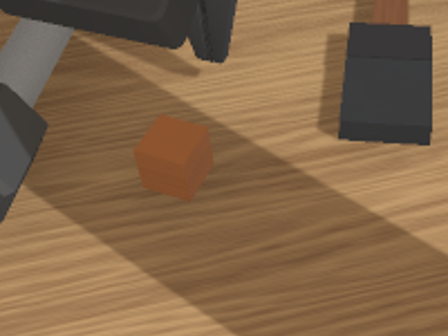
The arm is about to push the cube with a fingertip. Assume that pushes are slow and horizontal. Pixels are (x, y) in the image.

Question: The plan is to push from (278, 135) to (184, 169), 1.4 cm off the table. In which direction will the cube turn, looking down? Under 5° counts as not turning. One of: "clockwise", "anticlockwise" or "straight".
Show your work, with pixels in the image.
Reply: In the image, it goes mostly left.
The center of mass is at (175, 157).
The push's line passes below the center of mass.
Pushing left, below the center of mass, turns it clockwise.
Answer: clockwise
